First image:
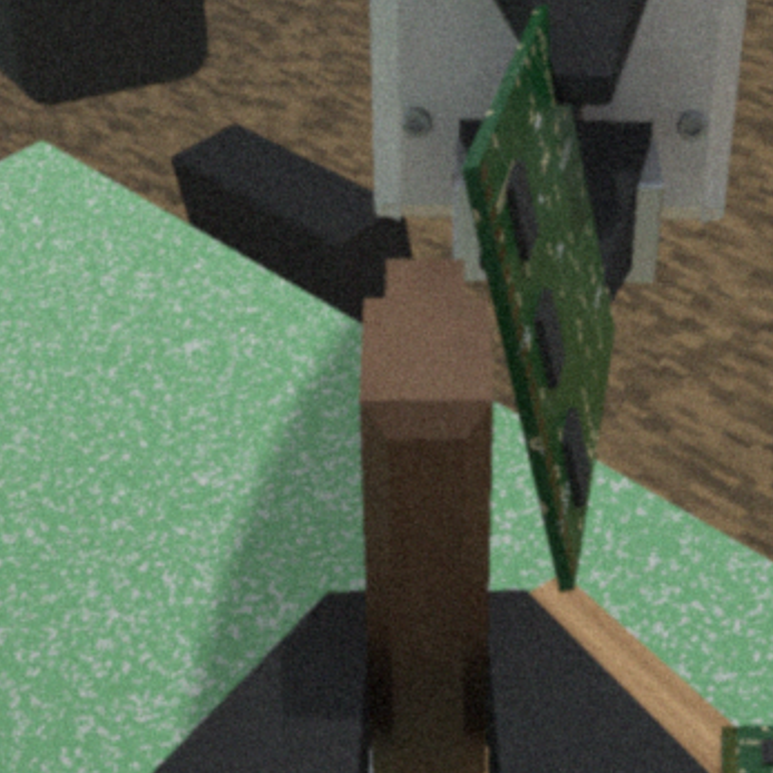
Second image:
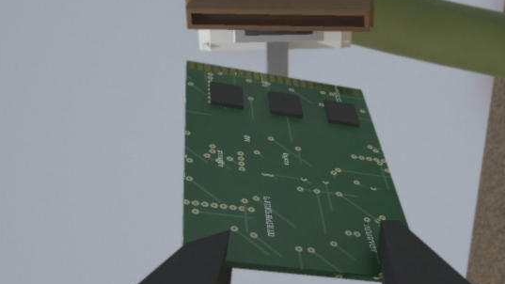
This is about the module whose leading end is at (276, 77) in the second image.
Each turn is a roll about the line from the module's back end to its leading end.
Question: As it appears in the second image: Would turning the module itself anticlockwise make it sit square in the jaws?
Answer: Yes

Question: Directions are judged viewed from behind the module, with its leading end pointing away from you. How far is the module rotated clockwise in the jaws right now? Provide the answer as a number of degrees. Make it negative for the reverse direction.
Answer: 14

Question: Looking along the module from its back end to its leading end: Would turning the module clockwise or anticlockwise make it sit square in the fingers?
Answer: Anticlockwise
